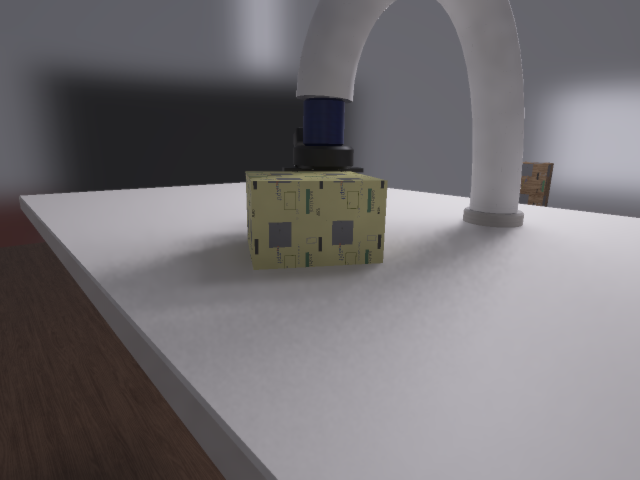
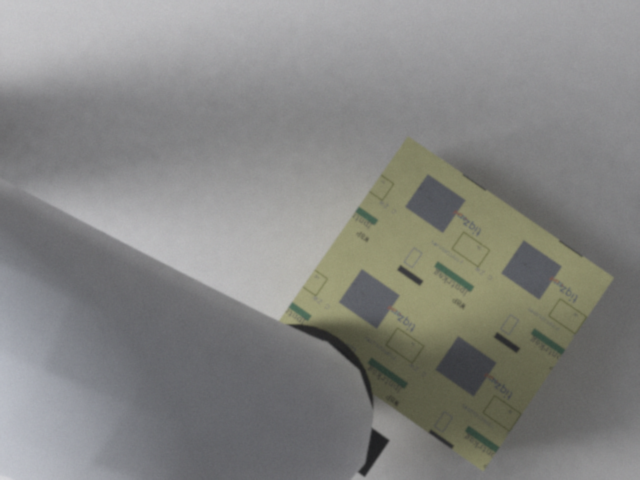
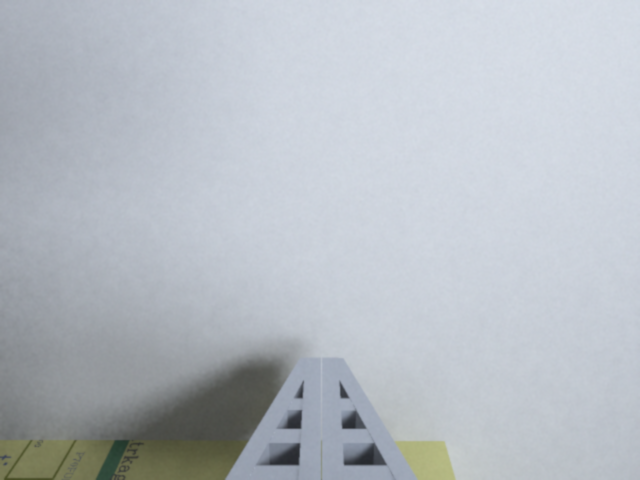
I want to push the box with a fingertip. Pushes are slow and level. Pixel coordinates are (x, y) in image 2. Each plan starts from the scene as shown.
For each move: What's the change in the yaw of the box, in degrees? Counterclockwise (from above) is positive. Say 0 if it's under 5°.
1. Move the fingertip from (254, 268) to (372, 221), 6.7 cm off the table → -14
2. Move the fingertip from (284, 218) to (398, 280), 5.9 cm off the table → 0
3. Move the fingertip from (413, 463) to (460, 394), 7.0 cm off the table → 11
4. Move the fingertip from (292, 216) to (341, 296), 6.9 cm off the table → 12
